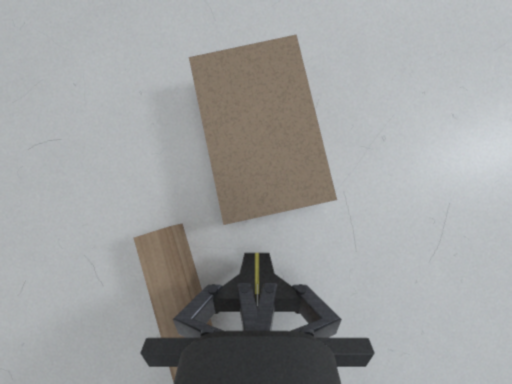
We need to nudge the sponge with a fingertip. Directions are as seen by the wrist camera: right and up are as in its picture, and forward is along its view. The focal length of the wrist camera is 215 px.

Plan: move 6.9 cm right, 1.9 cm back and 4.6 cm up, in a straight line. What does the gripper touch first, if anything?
Nothing

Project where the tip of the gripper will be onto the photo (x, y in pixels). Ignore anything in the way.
[395, 179]

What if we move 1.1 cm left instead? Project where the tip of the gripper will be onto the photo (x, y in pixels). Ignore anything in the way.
[238, 258]

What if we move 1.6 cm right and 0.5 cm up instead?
[284, 250]
